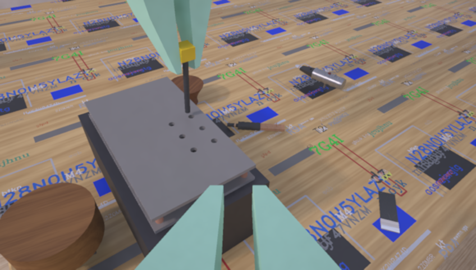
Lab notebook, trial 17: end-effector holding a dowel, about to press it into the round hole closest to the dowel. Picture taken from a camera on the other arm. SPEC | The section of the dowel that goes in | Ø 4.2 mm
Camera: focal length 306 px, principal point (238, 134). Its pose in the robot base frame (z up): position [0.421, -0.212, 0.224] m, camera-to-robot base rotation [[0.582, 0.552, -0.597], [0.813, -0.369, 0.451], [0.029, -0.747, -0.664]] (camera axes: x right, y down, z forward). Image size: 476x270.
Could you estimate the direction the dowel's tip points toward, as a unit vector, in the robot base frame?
[-0.08, 0.00, -1.00]
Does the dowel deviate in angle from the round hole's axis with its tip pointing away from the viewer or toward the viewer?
away
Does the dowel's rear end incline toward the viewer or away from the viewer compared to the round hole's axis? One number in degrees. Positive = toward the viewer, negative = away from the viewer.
4.2
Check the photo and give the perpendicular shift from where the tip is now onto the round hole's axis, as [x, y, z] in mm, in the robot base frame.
[2.4, 1.6, 0.0]
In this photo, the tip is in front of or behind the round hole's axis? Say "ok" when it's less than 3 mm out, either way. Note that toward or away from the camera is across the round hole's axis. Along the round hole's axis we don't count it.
ok
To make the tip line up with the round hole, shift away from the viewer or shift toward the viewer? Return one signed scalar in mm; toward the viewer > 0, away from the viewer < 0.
1.4
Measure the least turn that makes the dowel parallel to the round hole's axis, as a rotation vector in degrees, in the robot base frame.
[0, -5, 0]
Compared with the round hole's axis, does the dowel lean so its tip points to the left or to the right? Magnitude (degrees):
2.3° left
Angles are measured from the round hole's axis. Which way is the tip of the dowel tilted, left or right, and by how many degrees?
Left, 2.3 degrees
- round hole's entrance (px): (191, 116)
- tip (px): (187, 112)
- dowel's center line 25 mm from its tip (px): (186, 85)
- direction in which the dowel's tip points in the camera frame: [-0.08, 0.70, 0.71]
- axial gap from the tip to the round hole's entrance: 3.6 mm
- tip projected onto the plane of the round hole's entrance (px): (188, 115)
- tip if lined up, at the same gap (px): (190, 112)
